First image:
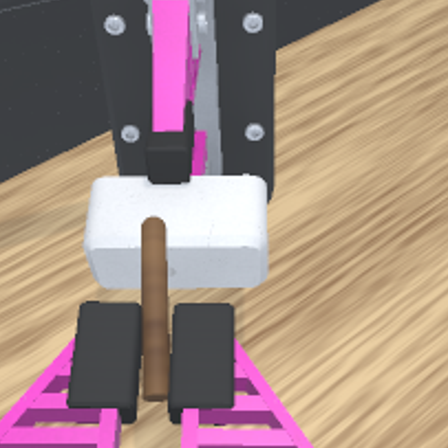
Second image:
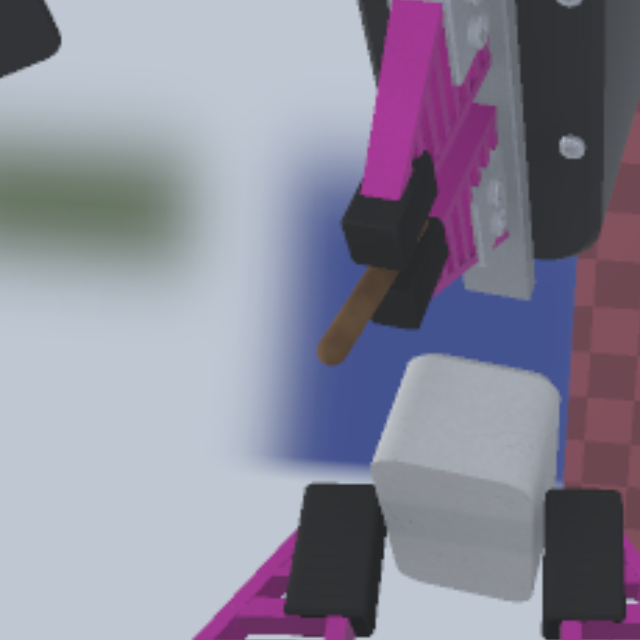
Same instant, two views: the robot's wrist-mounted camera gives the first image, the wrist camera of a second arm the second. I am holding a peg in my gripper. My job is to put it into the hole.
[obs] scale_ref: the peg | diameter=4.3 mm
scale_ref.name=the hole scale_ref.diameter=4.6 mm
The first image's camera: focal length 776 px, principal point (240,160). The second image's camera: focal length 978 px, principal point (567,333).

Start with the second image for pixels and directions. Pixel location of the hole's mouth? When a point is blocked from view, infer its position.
(498,421)

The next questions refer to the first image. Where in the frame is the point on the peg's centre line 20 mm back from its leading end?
(155,330)

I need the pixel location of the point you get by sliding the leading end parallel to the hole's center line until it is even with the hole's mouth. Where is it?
(155,196)

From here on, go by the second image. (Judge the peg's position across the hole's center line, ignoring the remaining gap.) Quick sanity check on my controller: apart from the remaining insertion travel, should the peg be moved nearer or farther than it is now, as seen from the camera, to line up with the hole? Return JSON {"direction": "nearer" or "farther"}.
{"direction": "nearer"}

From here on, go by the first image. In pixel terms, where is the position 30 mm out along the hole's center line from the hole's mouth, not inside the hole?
(153,419)

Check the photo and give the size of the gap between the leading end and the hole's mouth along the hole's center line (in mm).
4.5

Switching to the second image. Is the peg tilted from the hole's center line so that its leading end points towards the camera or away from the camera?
towards

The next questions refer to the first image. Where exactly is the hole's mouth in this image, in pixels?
(164,271)

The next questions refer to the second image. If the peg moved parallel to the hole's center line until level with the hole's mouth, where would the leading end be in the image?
(313,388)

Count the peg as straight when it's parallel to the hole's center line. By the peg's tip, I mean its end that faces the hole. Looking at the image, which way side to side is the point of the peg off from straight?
Left

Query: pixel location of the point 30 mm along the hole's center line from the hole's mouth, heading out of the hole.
(547,253)

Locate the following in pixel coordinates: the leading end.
(325,361)

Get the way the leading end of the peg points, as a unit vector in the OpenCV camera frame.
[-0.31, 0.72, -0.62]

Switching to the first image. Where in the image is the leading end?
(153,217)

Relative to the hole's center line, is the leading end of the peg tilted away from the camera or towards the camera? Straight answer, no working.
towards

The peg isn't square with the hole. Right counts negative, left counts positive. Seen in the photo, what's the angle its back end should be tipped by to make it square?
5°

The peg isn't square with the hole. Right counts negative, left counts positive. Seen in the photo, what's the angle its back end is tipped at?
-5°
